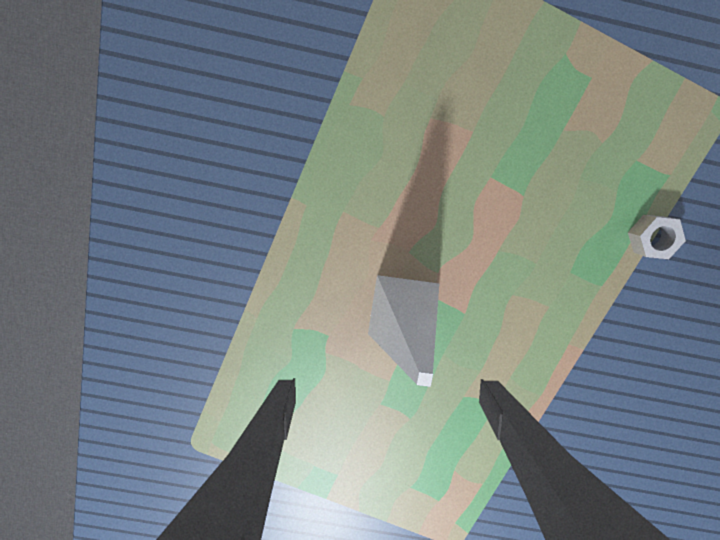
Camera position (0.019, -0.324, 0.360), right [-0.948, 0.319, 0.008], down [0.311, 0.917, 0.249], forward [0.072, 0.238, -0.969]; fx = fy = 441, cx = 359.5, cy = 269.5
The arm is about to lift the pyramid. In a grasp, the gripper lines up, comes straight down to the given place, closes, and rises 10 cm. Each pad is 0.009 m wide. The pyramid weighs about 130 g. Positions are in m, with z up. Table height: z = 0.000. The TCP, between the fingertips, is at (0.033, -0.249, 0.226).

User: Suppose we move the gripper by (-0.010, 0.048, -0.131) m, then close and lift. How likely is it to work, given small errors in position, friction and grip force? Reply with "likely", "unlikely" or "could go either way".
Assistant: likely
